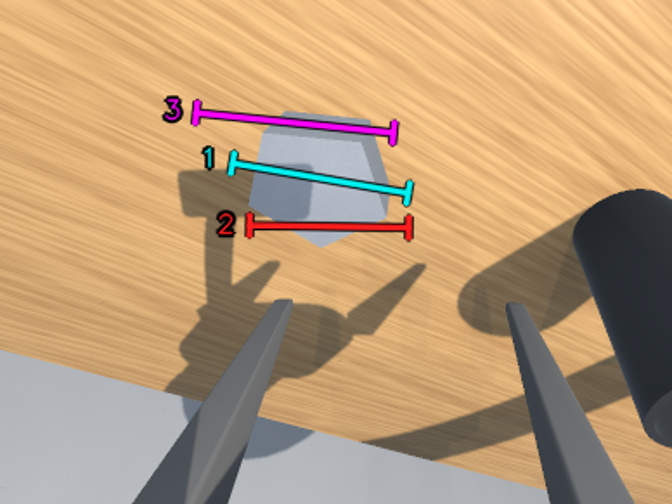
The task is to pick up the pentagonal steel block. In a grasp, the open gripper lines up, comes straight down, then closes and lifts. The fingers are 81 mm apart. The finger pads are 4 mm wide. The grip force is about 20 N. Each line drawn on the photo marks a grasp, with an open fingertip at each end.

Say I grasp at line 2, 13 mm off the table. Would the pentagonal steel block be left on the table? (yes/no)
yes
